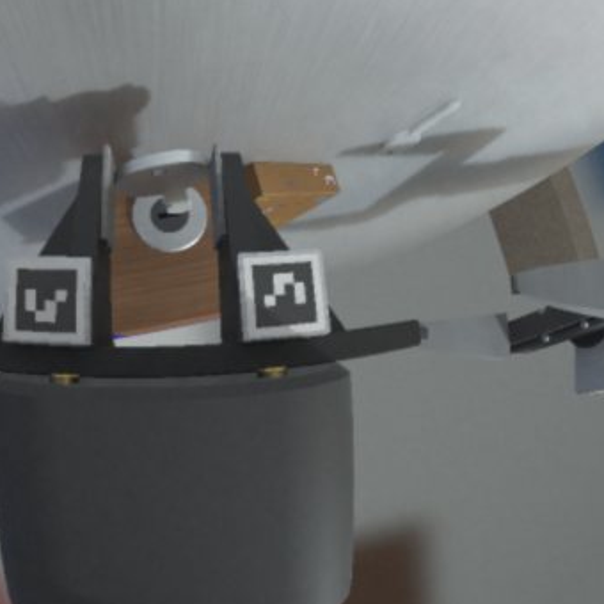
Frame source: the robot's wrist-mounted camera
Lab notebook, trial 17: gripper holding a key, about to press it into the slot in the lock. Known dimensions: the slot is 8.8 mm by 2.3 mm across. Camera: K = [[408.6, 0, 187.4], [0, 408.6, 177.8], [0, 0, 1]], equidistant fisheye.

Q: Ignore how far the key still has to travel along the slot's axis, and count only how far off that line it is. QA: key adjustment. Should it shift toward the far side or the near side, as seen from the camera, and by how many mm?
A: Far side, 1.1 mm
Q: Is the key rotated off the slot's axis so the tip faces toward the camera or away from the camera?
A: Away
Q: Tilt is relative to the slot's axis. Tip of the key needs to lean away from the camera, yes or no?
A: No
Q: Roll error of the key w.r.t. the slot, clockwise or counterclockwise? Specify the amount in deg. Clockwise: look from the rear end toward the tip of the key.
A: Clockwise, 0.9 deg
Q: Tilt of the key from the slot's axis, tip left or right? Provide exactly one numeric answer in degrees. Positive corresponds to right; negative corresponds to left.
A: 7.8
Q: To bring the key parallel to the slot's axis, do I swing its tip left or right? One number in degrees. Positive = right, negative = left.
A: -7.8
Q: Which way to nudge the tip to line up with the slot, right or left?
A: Left
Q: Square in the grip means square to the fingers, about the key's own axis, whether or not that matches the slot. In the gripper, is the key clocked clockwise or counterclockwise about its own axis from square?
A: Counterclockwise
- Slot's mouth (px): [169, 214]
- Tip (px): [180, 210]
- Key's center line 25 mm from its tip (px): [170, 191]
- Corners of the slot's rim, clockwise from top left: [157, 213], [180, 209], [181, 214], [158, 219]
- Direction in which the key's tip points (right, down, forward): [0.09, 0.29, 0.95]
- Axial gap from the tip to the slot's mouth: 8.8 mm
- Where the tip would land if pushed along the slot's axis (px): [179, 217]
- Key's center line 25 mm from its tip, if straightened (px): [183, 183]
